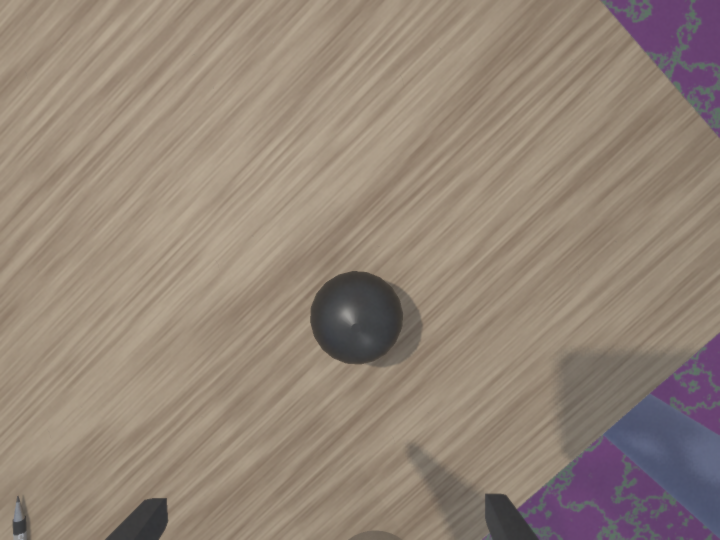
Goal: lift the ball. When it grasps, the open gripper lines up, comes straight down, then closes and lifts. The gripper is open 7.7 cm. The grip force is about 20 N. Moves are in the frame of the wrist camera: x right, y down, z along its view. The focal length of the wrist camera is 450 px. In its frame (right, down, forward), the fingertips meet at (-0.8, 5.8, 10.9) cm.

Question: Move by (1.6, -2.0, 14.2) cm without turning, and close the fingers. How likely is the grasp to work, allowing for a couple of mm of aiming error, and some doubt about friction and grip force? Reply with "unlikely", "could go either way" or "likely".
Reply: could go either way

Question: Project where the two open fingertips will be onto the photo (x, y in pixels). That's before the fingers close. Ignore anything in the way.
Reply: (305, 339) and (443, 336)

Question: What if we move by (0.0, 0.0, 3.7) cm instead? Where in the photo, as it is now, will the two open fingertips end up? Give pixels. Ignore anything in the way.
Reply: (216, 449) and (453, 445)

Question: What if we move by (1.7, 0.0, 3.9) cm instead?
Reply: (269, 446) and (502, 442)
